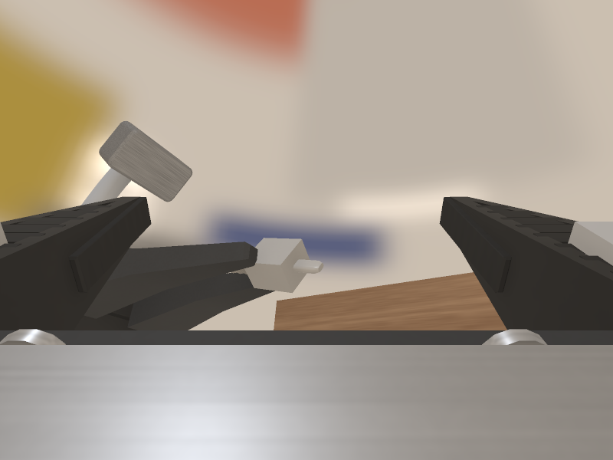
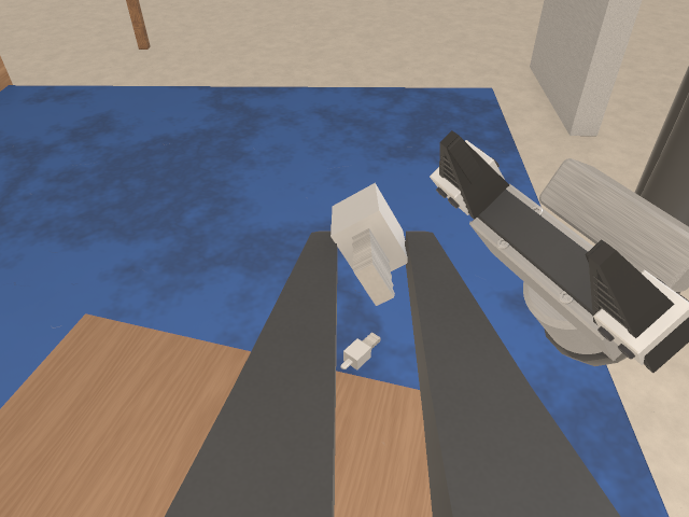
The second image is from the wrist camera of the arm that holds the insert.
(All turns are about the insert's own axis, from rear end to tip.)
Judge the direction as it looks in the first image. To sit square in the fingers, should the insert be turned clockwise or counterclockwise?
counterclockwise
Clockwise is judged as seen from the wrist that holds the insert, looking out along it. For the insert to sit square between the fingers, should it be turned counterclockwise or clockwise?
clockwise
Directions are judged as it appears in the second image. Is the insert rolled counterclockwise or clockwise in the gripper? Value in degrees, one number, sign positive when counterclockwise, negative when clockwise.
30.3
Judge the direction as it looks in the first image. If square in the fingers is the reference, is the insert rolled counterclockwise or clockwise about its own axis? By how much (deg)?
30.3 deg clockwise
